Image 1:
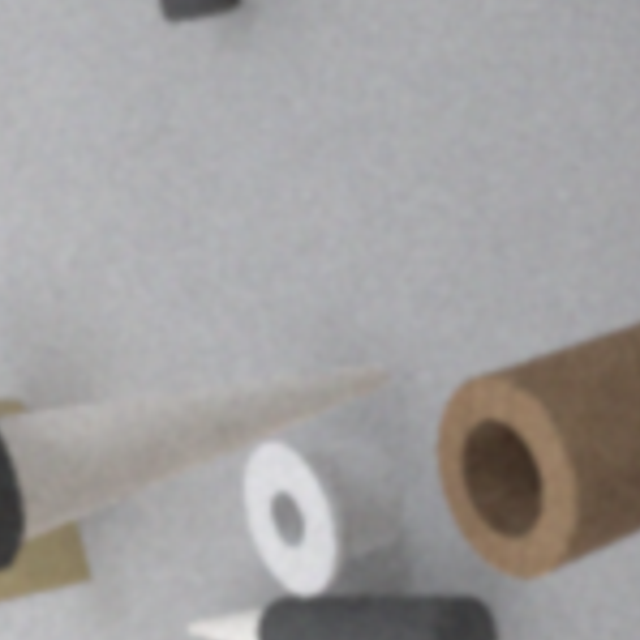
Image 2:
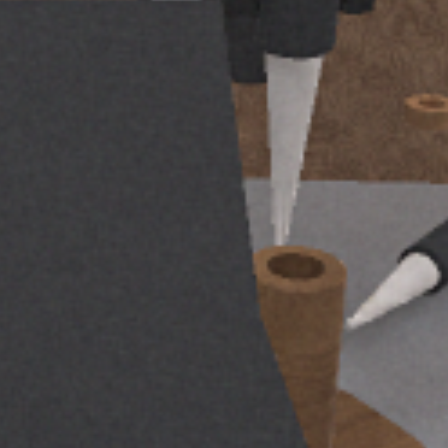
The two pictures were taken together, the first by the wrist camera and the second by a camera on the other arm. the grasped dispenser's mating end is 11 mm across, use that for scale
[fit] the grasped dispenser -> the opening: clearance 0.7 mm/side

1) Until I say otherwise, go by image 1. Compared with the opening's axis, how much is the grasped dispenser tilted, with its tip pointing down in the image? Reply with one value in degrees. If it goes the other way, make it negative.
1
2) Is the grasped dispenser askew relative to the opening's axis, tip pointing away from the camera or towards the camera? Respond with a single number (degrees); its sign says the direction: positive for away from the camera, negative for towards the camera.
-1
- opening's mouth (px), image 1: (501, 479)
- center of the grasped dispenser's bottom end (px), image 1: (381, 374)
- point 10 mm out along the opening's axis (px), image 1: (428, 507)
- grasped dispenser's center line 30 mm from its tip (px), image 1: (110, 451)
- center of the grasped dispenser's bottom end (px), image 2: (280, 243)
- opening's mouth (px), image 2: (296, 266)
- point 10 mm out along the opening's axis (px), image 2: (299, 223)
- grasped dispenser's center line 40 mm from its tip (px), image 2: (294, 53)
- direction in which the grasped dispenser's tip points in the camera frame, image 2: [0.00, 0.93, 0.38]
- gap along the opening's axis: 11 mm
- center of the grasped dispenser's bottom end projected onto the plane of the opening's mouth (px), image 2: (277, 293)
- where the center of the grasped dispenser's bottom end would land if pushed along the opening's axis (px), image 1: (465, 348)
